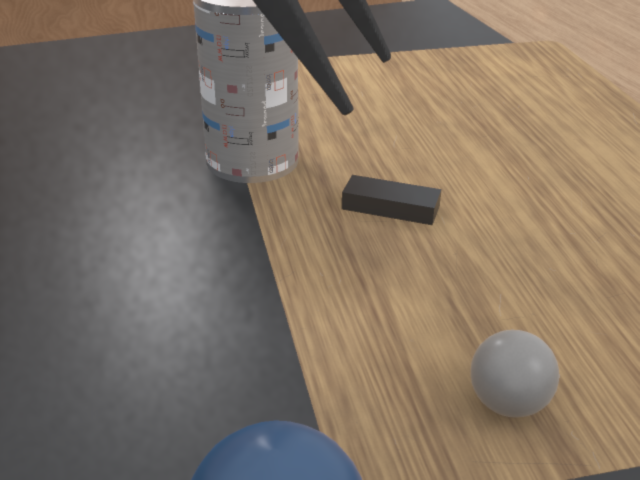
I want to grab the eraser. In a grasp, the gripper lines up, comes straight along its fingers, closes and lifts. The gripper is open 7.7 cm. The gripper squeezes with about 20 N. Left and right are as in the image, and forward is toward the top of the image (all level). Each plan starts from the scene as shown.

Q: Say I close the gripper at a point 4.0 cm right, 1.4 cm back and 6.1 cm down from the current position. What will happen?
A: The fingers miss it, and close on air.

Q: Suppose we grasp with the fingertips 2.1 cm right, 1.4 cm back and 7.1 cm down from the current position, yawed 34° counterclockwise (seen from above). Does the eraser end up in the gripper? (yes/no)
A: no

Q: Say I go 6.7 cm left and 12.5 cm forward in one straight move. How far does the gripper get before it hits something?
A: About 5.4 cm
